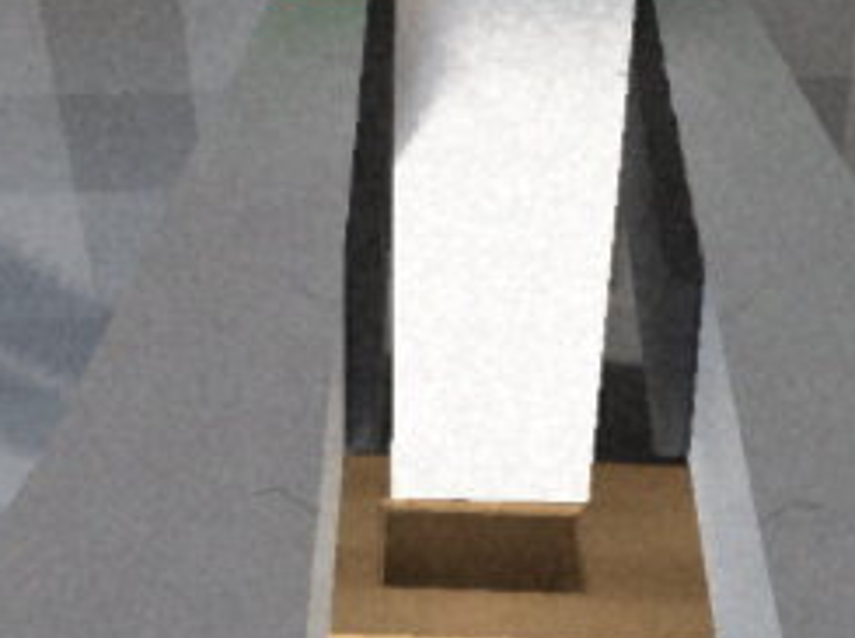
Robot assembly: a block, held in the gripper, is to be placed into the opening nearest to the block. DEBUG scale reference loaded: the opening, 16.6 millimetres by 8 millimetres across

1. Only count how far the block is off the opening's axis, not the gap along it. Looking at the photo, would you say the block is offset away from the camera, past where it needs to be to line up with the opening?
Yes
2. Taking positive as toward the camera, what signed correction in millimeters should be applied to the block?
+1.0 mm
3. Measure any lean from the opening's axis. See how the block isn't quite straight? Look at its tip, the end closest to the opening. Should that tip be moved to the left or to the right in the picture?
Left
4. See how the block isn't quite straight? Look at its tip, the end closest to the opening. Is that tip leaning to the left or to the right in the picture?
Right
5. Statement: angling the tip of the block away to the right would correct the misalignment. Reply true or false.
false
